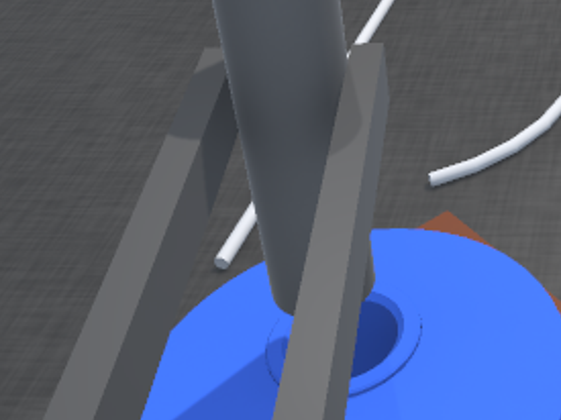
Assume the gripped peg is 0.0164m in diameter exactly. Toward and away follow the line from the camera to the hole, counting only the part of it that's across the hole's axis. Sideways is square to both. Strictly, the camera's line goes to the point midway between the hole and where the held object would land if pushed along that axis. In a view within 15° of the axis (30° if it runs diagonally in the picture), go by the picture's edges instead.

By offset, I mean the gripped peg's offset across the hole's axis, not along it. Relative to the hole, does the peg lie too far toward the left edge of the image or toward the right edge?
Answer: It lies too far toward the left edge.

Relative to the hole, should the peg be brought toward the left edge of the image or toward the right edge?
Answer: It should be brought toward the right edge.

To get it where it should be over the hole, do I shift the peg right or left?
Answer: right

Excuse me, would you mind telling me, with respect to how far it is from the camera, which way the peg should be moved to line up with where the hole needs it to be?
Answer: Farther from the camera

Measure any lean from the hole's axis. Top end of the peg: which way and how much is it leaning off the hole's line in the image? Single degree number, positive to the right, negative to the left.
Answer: 5°
